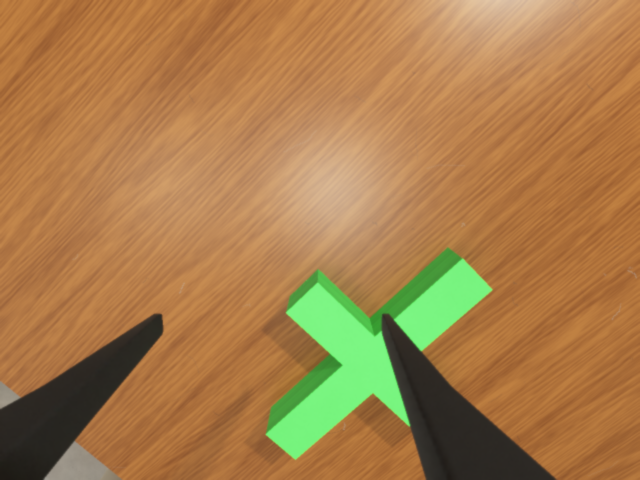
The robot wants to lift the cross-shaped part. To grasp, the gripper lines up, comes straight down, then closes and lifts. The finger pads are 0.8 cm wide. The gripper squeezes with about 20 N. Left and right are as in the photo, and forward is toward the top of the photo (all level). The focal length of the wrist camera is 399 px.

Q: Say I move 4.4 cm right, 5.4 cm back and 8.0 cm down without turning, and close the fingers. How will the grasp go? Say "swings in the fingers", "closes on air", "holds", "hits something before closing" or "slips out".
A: holds

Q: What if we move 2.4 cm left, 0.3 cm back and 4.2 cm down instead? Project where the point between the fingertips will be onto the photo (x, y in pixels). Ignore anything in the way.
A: (231, 289)
